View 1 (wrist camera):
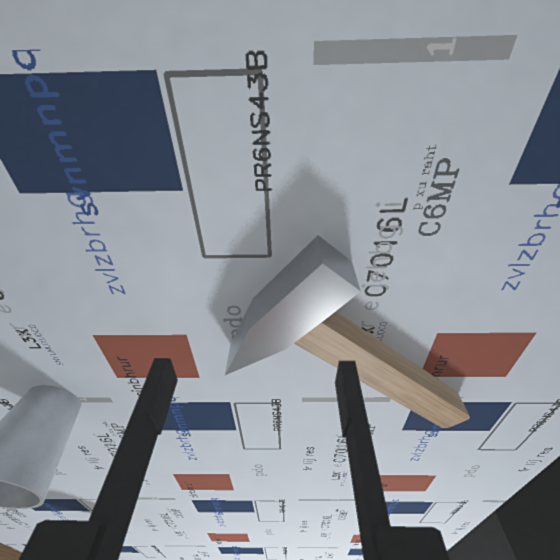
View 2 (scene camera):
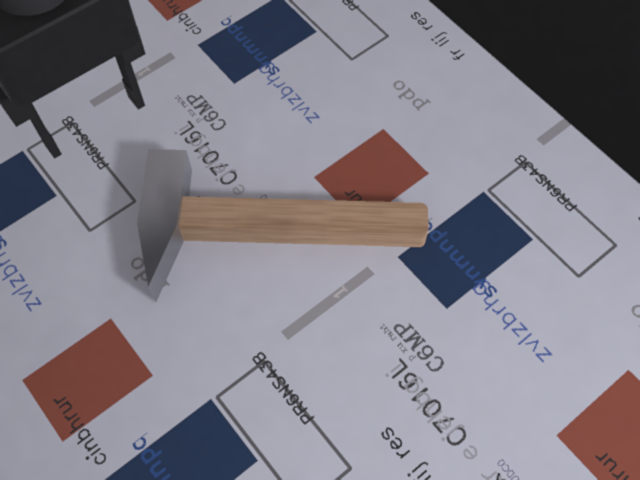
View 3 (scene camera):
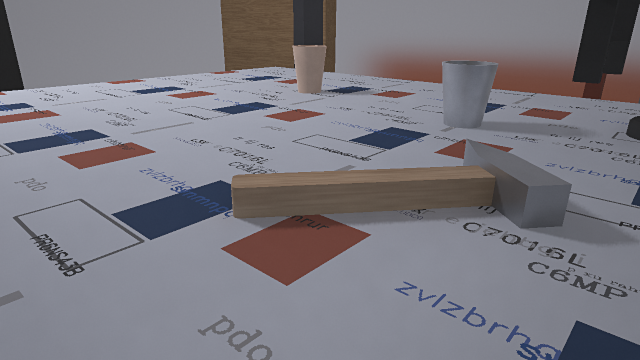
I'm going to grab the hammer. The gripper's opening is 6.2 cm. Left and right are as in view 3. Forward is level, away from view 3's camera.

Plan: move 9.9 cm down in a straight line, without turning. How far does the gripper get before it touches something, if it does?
About 6.6 cm
